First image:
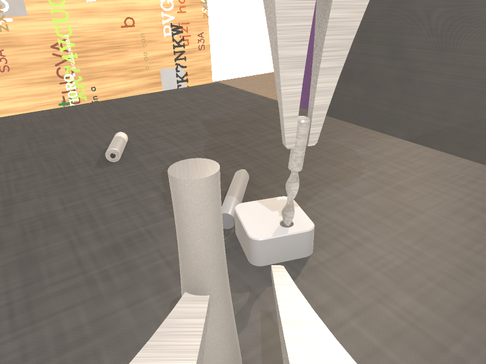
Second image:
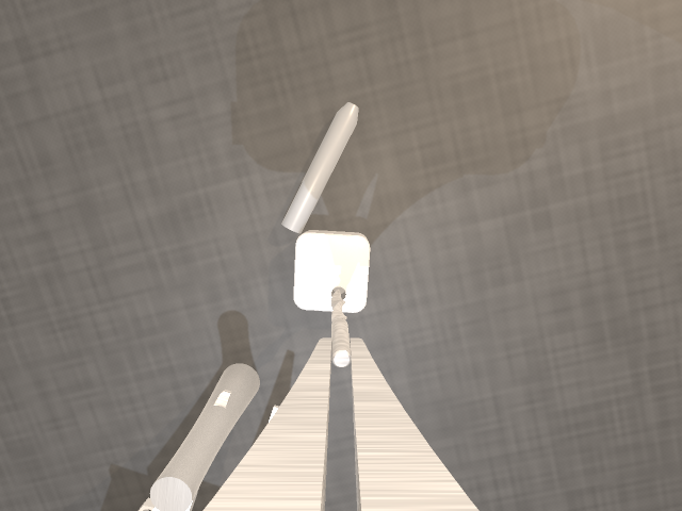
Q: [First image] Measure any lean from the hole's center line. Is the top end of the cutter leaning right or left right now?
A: Right

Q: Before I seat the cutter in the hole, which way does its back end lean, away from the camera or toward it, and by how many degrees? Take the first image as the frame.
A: Toward the camera, by 5 degrees.

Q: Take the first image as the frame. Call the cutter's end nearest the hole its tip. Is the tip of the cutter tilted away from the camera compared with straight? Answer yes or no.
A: yes
